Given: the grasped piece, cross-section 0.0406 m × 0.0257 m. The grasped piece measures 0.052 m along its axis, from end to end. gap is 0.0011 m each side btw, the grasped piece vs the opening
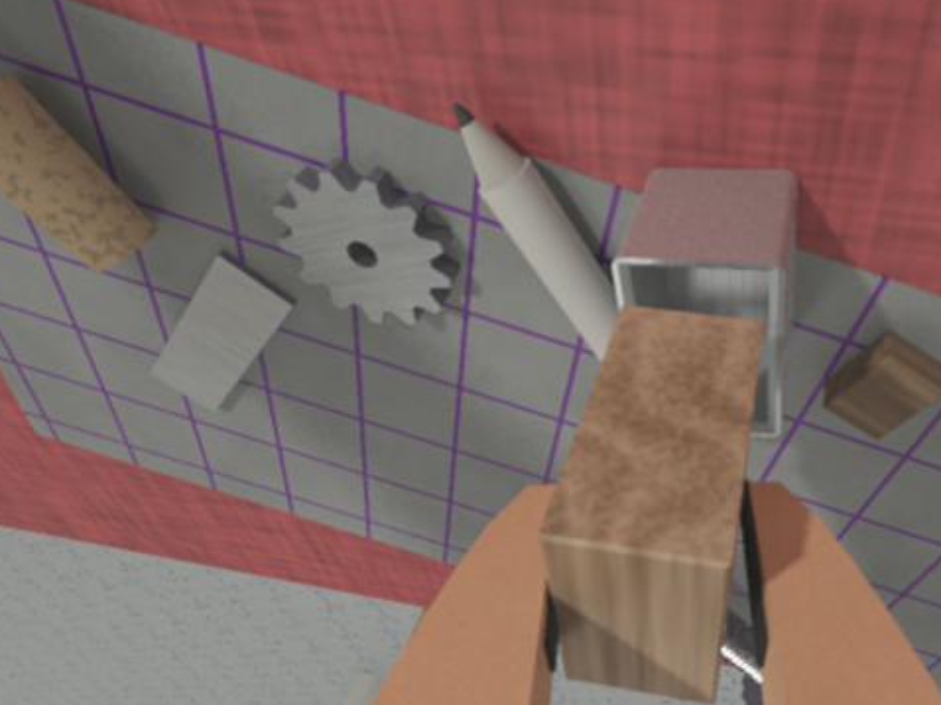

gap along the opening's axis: 13.7 mm
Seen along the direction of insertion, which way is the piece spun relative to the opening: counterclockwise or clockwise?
It's spun clockwise.
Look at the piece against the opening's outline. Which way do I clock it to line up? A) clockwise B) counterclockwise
B
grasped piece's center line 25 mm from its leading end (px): (667, 490)
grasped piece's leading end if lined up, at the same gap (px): (691, 400)
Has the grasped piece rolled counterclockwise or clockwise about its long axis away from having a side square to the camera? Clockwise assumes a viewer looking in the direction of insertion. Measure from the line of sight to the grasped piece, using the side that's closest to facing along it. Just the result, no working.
counterclockwise
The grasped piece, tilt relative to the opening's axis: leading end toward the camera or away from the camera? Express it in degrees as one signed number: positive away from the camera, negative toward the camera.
+2
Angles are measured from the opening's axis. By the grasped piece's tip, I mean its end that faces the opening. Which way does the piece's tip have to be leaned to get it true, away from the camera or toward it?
Toward
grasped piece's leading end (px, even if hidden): (689, 392)
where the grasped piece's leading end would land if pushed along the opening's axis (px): (700, 347)
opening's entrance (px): (702, 355)
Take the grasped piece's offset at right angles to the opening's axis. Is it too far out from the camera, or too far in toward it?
Too far in toward the camera, 2.1 mm.
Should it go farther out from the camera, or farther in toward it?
Farther out from the camera, 2.1 mm.
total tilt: 2°
